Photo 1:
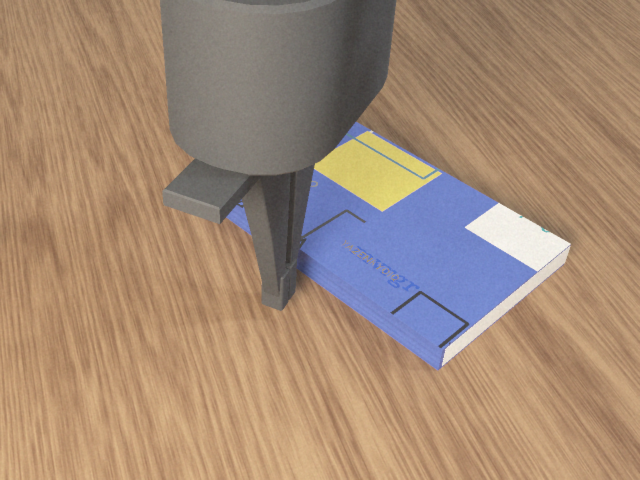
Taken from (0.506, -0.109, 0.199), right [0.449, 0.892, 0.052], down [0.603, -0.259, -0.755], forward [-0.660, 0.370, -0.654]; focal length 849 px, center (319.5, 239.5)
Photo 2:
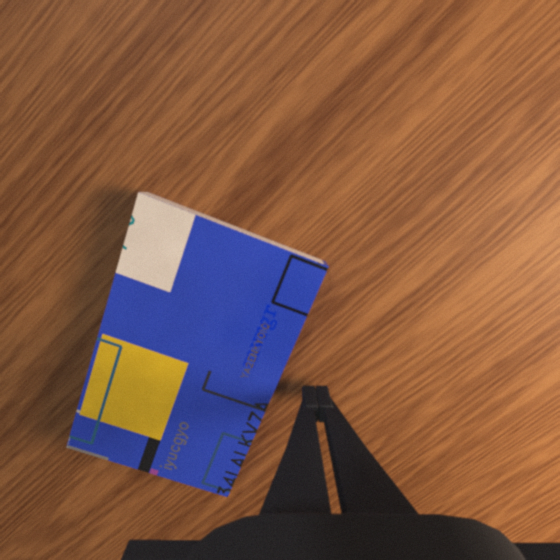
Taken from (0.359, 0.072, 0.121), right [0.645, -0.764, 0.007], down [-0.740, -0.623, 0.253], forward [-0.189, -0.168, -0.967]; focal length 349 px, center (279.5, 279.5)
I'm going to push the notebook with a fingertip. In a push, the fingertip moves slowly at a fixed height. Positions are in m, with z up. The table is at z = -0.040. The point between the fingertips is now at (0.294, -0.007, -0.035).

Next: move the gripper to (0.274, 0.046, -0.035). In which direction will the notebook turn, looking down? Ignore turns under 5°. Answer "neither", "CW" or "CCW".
neither

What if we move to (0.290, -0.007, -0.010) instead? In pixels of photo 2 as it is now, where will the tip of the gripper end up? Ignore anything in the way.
(313, 432)

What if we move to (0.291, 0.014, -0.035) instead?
(278, 374)

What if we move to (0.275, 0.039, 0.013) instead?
(198, 433)

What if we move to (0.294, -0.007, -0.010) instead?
(320, 425)
